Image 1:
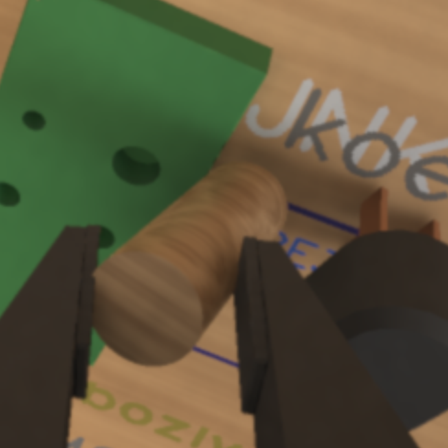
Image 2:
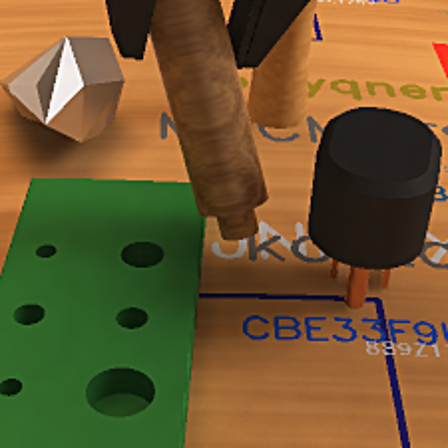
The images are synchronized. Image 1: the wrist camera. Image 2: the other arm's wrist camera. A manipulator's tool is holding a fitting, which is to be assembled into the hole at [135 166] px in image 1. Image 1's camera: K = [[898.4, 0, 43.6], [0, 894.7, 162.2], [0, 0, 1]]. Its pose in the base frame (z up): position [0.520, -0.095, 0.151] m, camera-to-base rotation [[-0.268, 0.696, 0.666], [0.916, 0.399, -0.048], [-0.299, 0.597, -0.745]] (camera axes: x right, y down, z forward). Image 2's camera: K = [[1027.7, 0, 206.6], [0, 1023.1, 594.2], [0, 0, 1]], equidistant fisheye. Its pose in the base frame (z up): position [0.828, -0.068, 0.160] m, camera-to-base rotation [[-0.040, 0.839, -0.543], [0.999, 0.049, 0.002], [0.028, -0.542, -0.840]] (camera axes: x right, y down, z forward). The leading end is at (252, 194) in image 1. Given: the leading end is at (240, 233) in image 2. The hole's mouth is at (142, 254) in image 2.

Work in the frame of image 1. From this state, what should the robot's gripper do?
Swing the fitting's tail end 13° to the right and 20° away from the viewer, pivoting on its leading end. Move the fitting 23.5 mm to the left and 2.9 mm away from the viewer. Then guide it straight in.
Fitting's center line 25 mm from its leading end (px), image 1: (216, 232)
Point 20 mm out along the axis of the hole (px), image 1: (112, 230)
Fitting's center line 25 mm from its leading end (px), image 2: (215, 135)
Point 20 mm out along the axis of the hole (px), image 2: (141, 184)
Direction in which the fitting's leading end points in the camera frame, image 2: [0.24, 0.76, 0.61]
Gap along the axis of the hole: 2.1 mm
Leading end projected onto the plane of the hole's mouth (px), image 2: (240, 240)
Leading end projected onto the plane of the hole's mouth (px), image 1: (253, 187)
